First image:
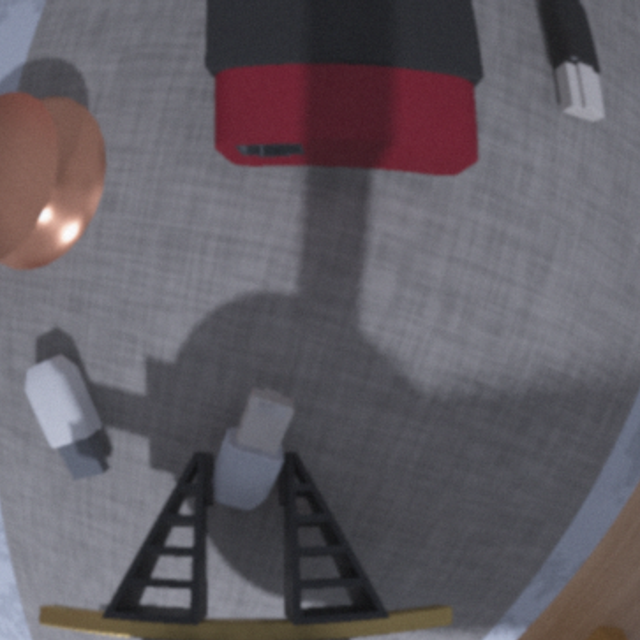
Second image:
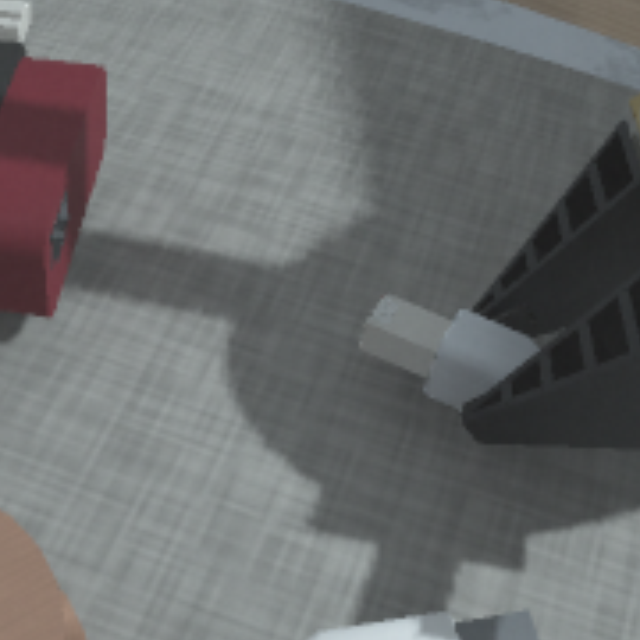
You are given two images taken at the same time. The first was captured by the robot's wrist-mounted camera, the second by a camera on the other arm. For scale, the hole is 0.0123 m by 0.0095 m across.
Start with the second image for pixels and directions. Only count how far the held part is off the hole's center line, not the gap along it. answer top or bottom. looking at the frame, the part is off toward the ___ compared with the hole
bottom

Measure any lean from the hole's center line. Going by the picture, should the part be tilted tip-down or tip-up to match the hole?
tip-down

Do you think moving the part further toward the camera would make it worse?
No

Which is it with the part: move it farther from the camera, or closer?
Move it closer to the camera, 8.8 mm.

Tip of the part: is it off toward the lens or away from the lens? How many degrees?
Away from the lens, 13.2°
